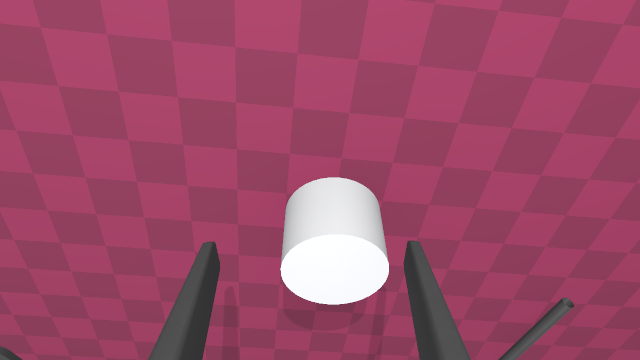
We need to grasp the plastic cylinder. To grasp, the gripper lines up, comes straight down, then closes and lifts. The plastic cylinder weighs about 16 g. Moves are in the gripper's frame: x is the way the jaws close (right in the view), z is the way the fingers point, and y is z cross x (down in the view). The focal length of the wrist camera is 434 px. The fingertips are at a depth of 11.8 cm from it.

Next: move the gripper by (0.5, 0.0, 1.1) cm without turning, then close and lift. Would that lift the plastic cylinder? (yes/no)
yes

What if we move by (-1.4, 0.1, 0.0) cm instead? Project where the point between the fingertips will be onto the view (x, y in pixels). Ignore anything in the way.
(261, 255)
